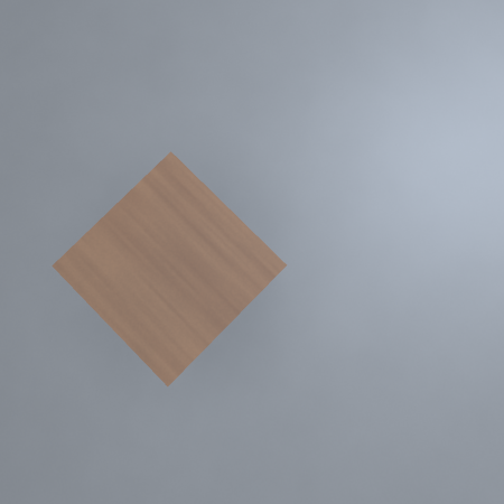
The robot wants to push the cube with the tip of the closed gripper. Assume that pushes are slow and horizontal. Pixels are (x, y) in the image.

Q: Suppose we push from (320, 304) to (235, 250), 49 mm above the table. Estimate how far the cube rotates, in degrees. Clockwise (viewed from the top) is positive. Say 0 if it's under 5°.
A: -23

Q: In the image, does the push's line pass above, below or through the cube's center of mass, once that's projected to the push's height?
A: Above it
